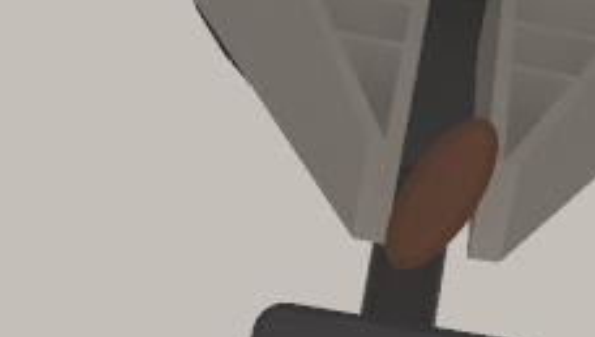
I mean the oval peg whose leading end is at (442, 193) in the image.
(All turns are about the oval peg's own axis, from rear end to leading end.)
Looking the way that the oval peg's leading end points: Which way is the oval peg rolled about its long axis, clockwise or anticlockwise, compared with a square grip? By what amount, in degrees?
22.8° anticlockwise
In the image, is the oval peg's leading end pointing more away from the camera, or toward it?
Toward
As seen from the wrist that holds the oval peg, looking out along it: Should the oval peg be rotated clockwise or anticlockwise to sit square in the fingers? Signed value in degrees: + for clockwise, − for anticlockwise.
22.8
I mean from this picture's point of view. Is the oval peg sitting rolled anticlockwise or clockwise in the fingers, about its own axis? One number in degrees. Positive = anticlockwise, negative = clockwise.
-22.8
